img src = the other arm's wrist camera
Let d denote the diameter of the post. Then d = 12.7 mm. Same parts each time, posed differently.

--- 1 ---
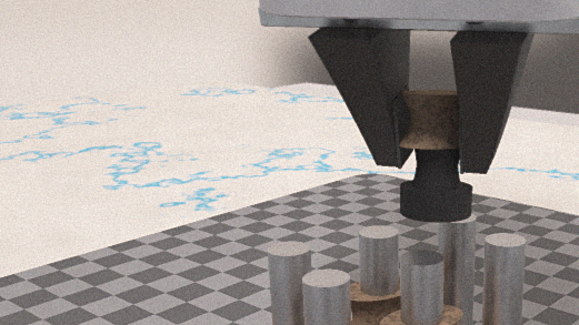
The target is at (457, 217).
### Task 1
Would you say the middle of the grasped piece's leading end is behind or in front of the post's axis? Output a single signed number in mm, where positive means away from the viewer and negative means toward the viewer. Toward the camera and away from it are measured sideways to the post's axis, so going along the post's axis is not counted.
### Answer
-9
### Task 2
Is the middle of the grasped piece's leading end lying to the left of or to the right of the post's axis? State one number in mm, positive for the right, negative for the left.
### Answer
-7
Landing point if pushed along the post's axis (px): (435, 225)
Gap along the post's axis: 4 mm

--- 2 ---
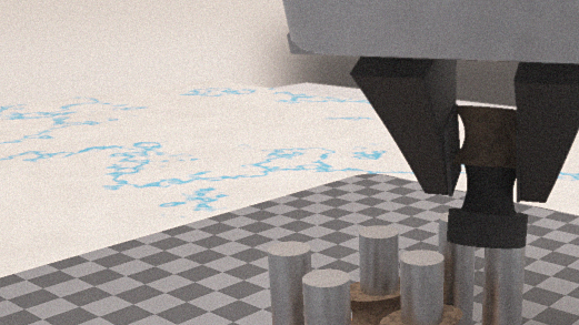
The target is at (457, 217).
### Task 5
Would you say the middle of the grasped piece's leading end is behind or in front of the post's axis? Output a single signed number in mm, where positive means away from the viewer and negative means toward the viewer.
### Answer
-33
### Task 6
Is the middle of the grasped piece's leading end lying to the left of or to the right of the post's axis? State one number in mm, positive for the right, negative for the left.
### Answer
9
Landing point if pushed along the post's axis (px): (485, 252)
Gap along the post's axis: 3 mm

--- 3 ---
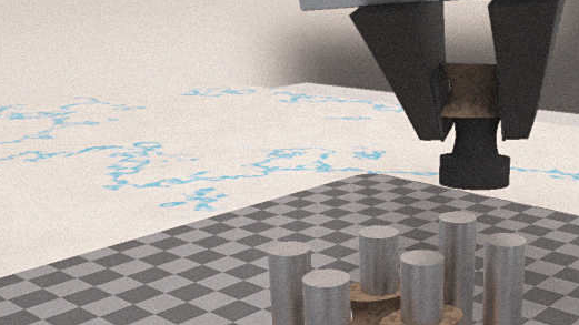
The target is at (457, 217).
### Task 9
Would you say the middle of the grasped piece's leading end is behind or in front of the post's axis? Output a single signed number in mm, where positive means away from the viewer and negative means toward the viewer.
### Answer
-1
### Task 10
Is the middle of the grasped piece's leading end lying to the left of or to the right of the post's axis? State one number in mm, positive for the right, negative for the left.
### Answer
5
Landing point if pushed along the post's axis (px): (472, 218)
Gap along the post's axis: 12 mm

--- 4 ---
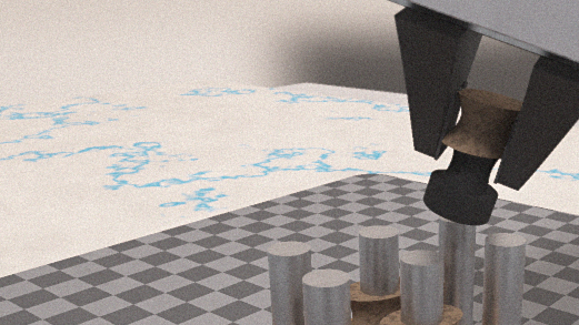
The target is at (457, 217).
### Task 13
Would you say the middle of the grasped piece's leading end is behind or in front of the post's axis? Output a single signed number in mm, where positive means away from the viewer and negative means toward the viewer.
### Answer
-3
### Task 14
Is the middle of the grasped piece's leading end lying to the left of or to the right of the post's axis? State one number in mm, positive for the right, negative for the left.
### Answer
-1
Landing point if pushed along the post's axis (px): (455, 219)
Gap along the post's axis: 4 mm

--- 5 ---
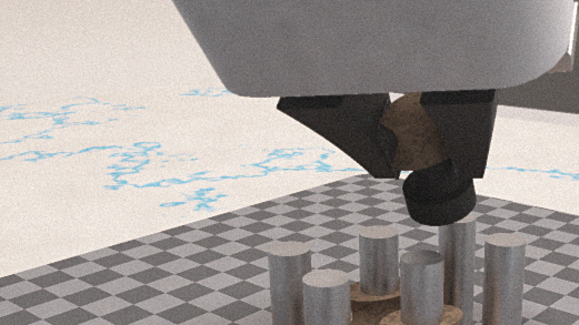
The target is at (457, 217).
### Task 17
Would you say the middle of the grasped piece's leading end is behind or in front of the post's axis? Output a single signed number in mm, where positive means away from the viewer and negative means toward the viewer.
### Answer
-2
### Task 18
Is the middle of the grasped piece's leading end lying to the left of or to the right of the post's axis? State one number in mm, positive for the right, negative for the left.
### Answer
-5
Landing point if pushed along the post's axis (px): (441, 218)
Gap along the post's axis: 5 mm

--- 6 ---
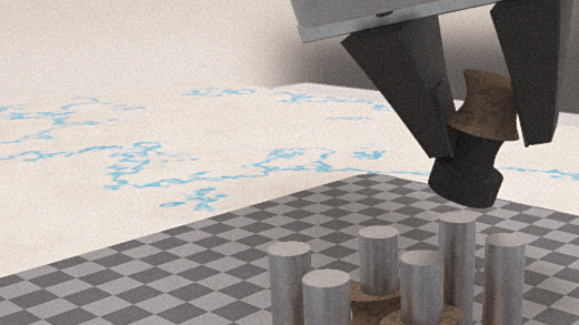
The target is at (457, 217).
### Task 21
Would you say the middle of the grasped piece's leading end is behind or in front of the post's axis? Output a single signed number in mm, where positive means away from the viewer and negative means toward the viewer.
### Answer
-2
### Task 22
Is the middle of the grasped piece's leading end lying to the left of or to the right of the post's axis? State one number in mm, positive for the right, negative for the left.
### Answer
1
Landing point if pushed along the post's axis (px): (460, 219)
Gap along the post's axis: 9 mm
